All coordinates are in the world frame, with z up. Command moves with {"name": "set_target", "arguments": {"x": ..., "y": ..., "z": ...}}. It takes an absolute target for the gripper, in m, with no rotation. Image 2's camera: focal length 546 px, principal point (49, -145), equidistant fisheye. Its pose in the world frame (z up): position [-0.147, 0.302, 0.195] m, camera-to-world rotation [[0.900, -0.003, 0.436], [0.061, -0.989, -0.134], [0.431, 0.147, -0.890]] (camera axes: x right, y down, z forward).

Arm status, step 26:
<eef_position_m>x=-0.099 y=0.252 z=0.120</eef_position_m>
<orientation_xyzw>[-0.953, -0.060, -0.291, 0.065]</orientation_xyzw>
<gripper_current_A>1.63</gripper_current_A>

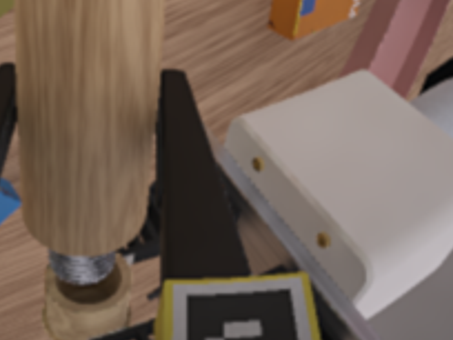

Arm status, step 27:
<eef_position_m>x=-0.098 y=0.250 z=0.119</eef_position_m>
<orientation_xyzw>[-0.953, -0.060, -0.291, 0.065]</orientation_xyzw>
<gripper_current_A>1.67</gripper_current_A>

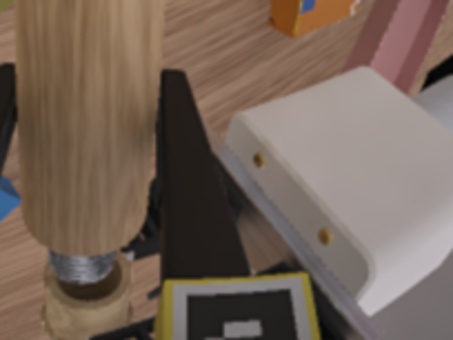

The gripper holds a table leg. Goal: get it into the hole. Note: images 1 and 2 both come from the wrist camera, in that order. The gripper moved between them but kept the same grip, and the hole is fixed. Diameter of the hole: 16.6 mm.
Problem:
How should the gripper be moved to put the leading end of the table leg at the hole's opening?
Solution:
{"name": "set_target", "arguments": {"x": -0.095, "y": 0.241, "z": 0.118}}
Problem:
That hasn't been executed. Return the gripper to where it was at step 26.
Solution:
{"name": "set_target", "arguments": {"x": -0.099, "y": 0.252, "z": 0.120}}
